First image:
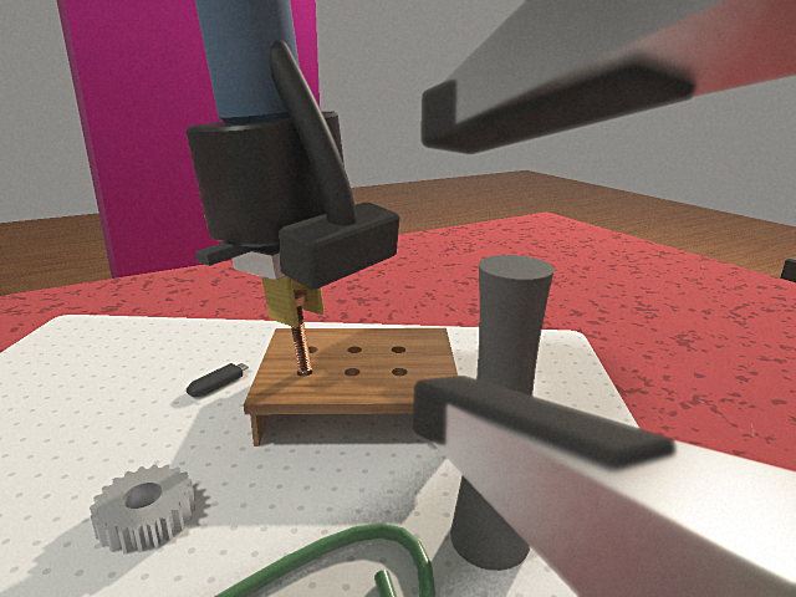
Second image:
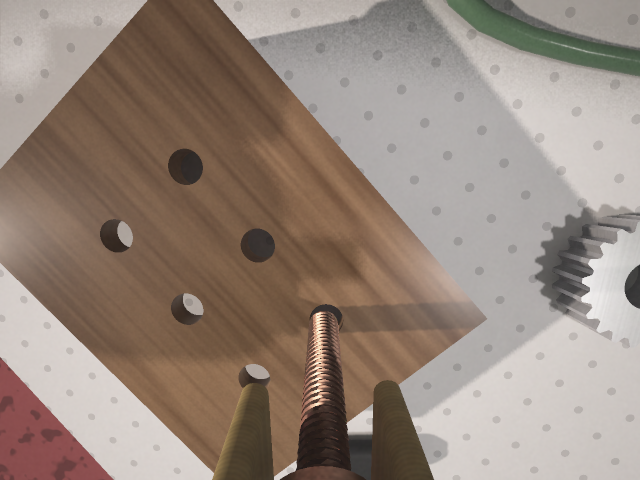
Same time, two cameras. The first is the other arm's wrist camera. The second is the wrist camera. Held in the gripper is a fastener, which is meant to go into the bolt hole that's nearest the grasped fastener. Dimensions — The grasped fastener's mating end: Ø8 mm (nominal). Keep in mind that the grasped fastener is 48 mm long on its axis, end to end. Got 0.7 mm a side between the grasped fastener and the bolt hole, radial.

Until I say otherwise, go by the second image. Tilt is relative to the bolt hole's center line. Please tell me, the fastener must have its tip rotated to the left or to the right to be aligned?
To the right.
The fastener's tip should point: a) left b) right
b
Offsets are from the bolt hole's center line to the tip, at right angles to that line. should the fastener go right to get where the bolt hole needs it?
yes
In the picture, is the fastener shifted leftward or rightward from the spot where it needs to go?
It's shifted leftward.
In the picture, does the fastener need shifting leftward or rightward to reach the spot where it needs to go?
It needs shifting rightward.
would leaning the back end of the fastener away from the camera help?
no
